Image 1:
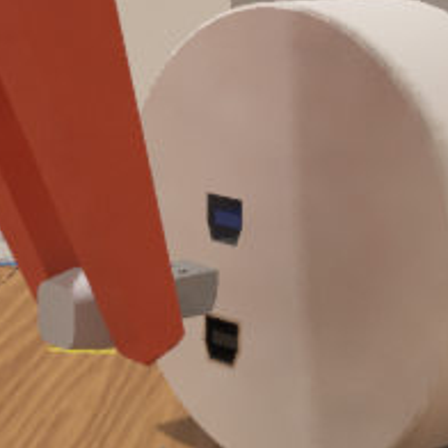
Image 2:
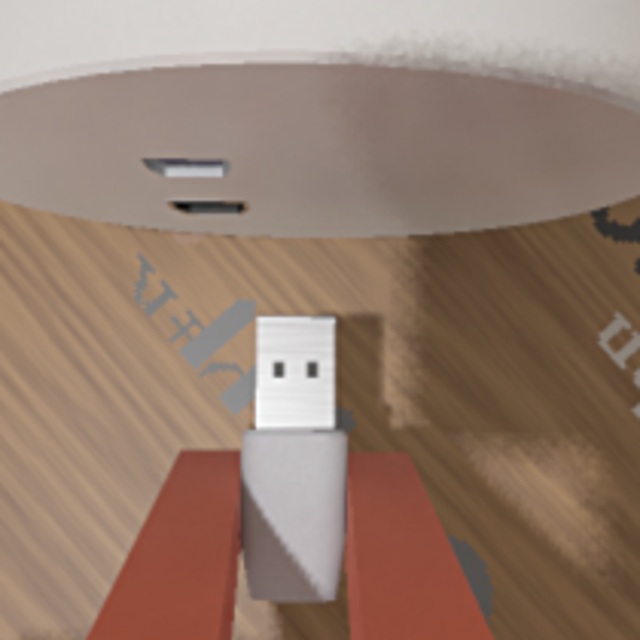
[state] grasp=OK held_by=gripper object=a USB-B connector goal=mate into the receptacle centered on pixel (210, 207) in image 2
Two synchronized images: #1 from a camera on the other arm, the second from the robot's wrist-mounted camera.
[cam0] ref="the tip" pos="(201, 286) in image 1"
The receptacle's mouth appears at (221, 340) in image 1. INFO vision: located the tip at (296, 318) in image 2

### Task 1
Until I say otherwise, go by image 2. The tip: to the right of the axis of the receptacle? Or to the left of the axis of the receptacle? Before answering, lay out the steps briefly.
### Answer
Tip at (296, 318), receptacle at (210, 207)
Gap along the axis ≈ 14.8 mm
Pushed straight in, it lands at (298, 183)
Its miss has a component of 87.1 px right
Scale that way ≈ 8.74 px/mm
Offset = 87.1 / 8.74 = 10.0 mm
Answer: right
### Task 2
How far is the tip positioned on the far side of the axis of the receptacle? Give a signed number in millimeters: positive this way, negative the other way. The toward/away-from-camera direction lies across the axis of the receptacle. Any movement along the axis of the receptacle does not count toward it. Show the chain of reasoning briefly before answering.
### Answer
Image 2: tip at (296, 318), receptacle at (210, 207)
Image 1: tip at (201, 286), receptacle at (221, 340)
Let g be the gap along the axis, d the offset away from image 2's camera, and s the offset to the right in image 2
s ≈ 10.0 mm
In image 2 it looks 11.6 mm out along the axis: 0.98 g + 0.19 d - 0.01 s = 11.6
In image 1 it looks -9.1 mm across the axis (down is positive): 0.91 d + 0.42 s = -9.1
Solving: g = 14.8 mm, d = -14.6 mm
Answer: -14.6
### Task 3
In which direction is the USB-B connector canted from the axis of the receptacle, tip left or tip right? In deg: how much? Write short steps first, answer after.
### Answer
Tip at (296, 318)
20 mm back along its center line: (293, 507)
If it were straight, that would be at (293, 507)
The difference has a component of 0.0 px right
At about 9.46 px/mm, that's 0.0 / 9.46 = 0.0 mm
Its back end leans asin(0.0 / 20) = 0° that way
Answer: 0°
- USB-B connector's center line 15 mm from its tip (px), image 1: (129, 300)
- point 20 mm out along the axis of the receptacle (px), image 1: (132, 360)
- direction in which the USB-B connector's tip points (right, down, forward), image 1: [0.75, -0.22, 0.63]
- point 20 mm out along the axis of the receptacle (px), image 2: (206, 374)
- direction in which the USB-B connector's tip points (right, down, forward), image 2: [0.01, -0.99, 0.12]
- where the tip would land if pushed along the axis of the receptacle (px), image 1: (268, 273)
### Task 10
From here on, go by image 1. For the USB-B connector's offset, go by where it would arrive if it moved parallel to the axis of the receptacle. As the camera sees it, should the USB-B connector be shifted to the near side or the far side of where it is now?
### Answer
the far side
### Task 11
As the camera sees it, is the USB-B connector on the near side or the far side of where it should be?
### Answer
the near side
